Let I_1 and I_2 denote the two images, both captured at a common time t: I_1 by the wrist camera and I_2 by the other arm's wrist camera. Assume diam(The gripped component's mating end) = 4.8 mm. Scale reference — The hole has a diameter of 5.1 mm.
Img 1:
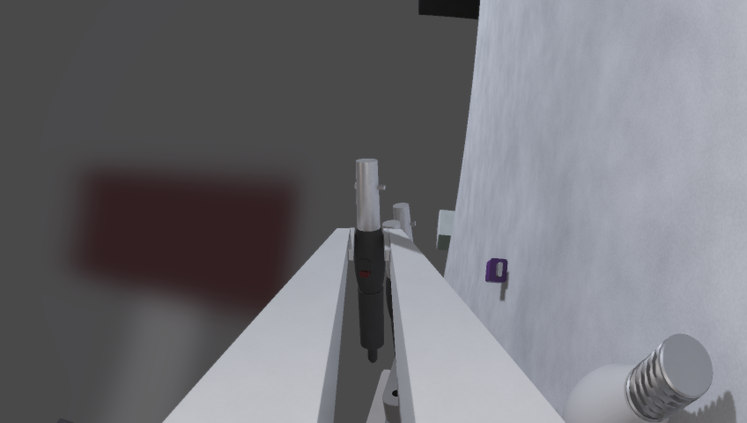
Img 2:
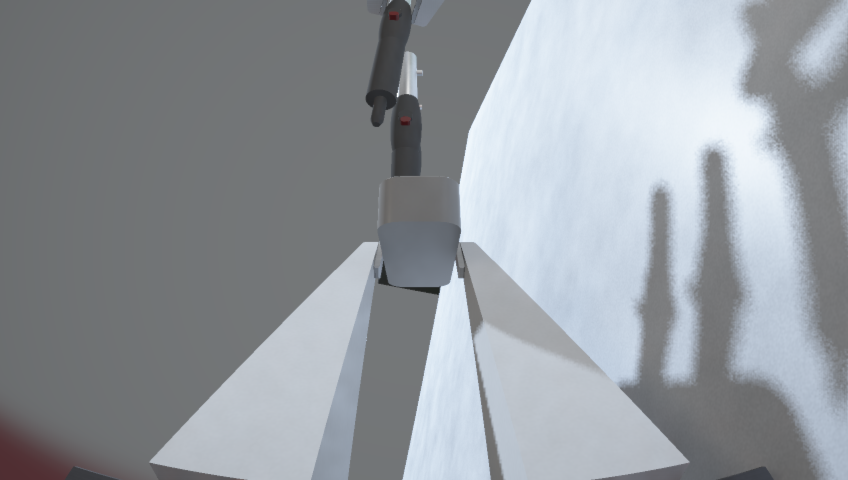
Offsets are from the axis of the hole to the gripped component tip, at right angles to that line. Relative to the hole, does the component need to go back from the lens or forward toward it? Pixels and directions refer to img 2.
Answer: Back from the lens, 1.8 mm.

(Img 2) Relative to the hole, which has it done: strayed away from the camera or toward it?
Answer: toward

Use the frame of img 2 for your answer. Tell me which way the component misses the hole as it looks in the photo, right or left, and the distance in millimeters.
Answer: Left, 9.8 millimeters

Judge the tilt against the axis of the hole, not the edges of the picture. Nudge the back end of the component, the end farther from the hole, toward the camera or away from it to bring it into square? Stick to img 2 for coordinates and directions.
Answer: Toward the camera

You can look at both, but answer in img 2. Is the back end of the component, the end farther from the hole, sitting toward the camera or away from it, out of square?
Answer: Away from it

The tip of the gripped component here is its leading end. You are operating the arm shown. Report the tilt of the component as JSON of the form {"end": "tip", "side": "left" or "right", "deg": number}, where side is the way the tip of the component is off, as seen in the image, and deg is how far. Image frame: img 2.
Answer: {"end": "tip", "side": "left", "deg": 5}
